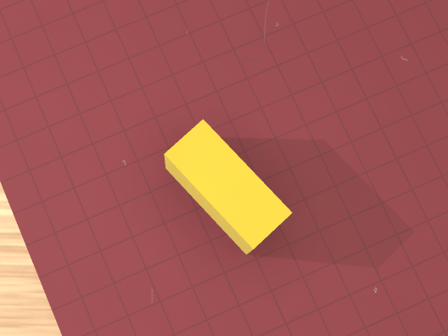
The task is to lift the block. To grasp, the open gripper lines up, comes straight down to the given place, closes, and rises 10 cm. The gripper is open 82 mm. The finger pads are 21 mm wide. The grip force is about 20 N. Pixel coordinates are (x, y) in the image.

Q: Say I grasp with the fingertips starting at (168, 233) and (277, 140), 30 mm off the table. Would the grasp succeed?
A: Yes
